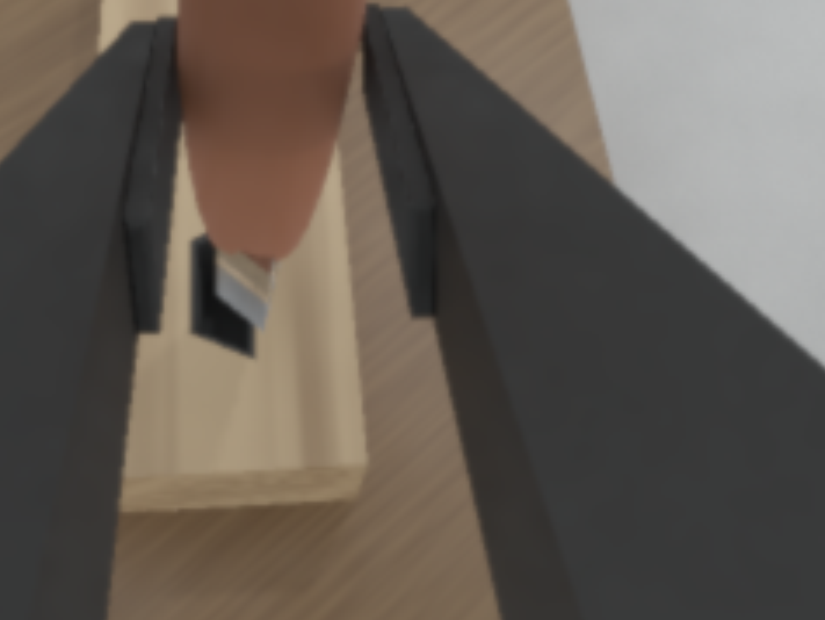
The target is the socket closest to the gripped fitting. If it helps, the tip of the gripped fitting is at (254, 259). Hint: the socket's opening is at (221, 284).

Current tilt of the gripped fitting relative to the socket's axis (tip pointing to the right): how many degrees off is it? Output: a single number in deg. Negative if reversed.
-2.3
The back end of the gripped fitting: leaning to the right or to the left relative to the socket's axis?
right
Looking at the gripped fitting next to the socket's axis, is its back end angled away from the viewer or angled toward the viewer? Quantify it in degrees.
0.5° toward
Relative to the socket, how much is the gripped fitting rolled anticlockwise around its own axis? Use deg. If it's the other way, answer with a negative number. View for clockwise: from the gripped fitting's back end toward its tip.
-16.6
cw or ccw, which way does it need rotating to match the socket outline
ccw
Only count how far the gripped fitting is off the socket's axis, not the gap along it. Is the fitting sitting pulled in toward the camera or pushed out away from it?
Pulled in toward the camera, 1.0 mm.
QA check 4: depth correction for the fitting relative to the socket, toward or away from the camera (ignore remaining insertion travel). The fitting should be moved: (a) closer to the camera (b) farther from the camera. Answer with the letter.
b
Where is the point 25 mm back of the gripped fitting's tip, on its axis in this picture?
(261, 178)
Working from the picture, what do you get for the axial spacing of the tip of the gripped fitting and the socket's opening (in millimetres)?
11.1
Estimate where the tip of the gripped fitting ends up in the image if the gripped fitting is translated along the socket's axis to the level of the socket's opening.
(255, 288)
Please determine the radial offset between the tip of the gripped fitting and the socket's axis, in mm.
4.7
